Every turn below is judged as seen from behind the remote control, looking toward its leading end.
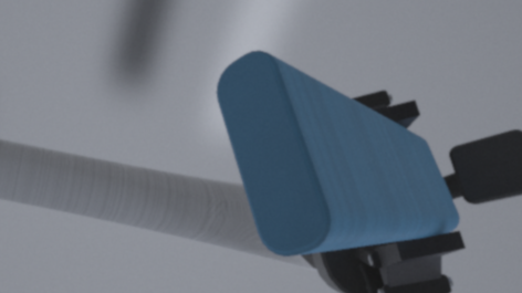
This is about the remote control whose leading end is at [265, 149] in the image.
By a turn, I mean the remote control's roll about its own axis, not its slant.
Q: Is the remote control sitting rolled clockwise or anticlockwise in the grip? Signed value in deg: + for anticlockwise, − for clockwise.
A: -4.4
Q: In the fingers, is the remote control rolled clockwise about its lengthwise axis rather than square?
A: yes
